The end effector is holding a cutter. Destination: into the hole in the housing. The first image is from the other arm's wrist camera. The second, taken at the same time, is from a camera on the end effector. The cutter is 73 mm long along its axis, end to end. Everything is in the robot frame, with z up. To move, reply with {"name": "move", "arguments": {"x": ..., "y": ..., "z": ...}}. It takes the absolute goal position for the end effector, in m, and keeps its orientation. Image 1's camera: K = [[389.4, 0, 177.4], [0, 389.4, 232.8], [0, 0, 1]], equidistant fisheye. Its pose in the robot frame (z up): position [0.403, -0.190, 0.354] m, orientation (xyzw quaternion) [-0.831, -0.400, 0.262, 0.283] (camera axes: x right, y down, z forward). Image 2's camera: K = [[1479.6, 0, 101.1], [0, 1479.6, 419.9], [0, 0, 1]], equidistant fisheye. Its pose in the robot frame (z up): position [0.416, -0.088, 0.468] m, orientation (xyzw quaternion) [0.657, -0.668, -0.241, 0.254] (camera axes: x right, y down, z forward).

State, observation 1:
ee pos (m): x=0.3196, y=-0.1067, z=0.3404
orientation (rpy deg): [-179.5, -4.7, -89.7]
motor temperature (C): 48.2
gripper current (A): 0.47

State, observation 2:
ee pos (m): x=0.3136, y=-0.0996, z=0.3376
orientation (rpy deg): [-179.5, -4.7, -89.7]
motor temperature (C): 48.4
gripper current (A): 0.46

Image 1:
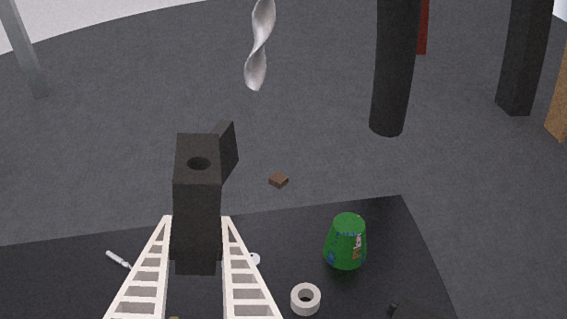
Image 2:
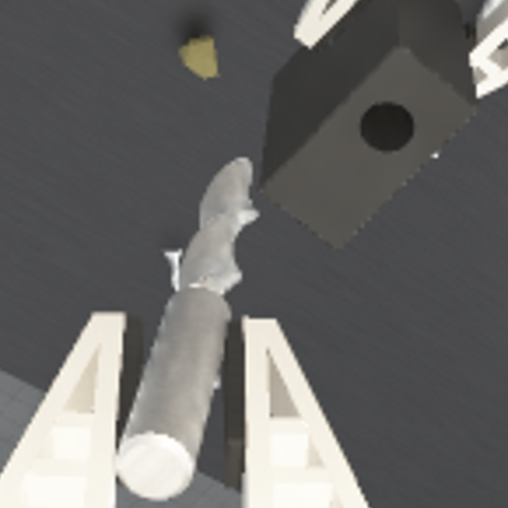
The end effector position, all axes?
x=0.3136, y=-0.0996, z=0.3376

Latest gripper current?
0.46 A

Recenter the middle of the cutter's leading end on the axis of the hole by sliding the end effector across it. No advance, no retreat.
{"name": "move", "arguments": {"x": 0.3124, "y": -0.1206, "z": 0.3414}}

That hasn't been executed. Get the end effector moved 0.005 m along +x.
{"name": "move", "arguments": {"x": 0.3186, "y": -0.0996, "z": 0.3376}}
